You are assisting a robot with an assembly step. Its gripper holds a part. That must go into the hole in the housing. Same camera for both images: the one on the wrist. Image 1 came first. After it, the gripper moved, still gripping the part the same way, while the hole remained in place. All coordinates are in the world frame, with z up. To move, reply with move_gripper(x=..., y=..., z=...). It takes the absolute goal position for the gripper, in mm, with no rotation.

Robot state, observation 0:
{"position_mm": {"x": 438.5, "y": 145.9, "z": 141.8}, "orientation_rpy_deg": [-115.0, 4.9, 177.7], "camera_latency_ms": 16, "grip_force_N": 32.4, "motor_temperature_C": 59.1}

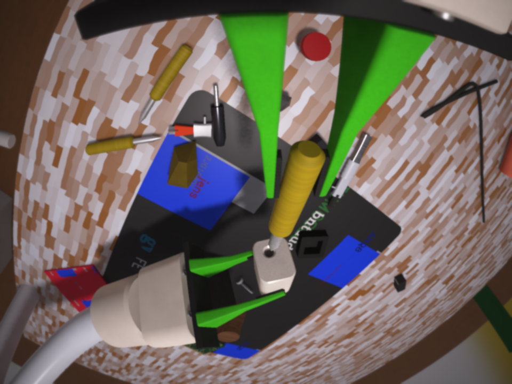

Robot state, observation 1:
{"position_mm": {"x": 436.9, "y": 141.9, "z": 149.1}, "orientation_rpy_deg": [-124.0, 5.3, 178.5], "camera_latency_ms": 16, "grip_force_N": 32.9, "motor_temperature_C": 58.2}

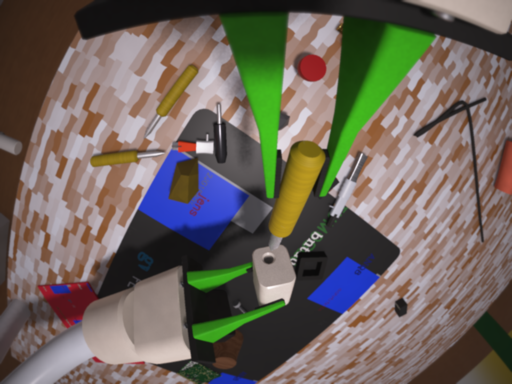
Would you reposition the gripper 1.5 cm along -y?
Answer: move_gripper(x=436.9, y=126.9, z=149.1)

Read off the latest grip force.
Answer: 32.9 N
